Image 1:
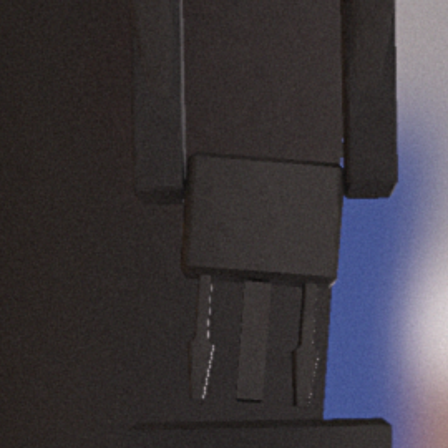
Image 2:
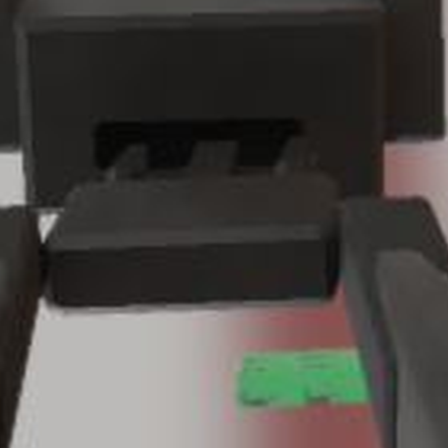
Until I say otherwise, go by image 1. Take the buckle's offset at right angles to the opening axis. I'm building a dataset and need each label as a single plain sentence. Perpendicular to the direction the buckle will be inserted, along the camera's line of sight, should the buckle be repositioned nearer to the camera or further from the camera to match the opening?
It should be repositioned nearer to the camera.

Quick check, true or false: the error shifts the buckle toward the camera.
False

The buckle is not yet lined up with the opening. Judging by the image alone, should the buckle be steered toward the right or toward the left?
Toward the right

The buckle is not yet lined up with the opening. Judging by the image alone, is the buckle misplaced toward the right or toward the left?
Toward the left

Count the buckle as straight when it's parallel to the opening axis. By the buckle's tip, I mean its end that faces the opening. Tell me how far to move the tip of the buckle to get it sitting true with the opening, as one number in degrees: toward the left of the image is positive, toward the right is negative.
-5°

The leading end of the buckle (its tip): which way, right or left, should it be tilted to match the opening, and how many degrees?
Right, 5°

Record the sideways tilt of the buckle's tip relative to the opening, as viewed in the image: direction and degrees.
Left, 5°

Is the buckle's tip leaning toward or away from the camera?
It's leaning away from the camera.
